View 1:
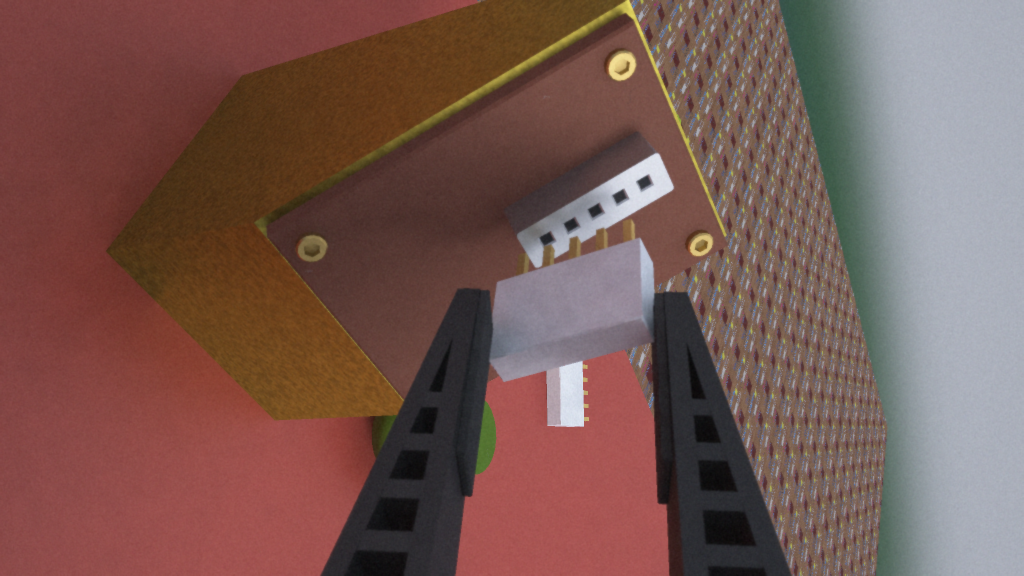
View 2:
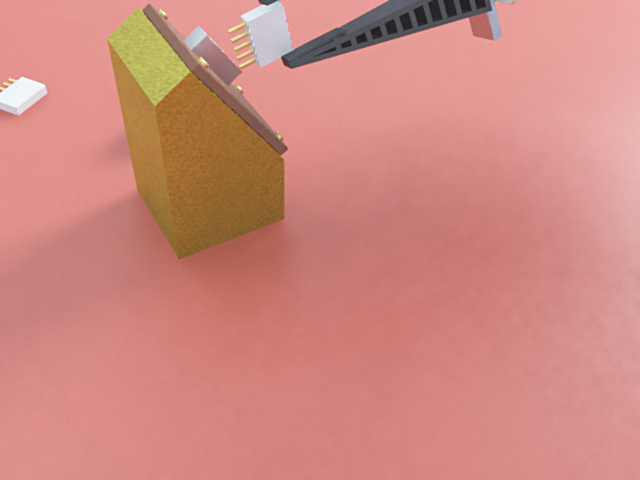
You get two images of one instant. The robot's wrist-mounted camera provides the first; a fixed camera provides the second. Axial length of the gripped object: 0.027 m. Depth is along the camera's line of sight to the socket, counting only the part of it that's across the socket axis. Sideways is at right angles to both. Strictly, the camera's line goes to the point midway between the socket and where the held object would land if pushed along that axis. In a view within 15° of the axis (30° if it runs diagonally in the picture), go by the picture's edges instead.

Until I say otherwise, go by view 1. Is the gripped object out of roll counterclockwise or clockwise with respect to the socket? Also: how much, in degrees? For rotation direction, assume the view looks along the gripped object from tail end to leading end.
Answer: 0°

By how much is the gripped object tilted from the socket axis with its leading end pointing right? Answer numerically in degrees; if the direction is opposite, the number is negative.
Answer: 21

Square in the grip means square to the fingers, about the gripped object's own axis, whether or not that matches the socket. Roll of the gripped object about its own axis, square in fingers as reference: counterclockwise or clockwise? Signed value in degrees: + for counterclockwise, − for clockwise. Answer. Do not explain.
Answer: 23

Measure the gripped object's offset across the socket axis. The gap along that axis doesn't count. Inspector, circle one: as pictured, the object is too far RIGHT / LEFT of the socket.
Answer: Left

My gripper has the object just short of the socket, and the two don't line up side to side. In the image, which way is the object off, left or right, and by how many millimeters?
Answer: Left, 5.9 mm
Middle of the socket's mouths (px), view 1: (595, 211)
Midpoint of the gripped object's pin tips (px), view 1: (575, 240)
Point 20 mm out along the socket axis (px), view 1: (636, 270)
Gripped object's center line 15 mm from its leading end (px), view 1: (572, 298)
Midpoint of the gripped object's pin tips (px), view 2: (234, 50)
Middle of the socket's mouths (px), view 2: (221, 49)
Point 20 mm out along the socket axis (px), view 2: (252, 18)
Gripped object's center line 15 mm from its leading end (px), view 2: (263, 36)
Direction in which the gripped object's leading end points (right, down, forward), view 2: [-0.85, 0.49, -0.19]
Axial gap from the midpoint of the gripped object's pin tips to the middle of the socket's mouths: 4.1 mm
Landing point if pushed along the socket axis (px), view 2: (228, 56)
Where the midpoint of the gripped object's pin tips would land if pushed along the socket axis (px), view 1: (568, 228)
